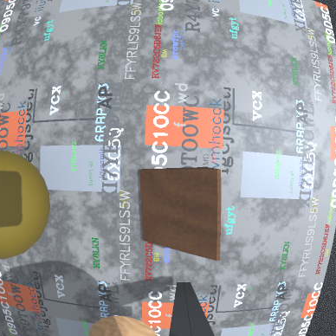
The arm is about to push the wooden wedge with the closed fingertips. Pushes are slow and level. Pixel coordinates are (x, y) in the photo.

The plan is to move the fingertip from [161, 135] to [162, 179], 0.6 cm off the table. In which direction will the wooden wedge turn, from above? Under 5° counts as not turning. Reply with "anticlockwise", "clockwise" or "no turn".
anticlockwise
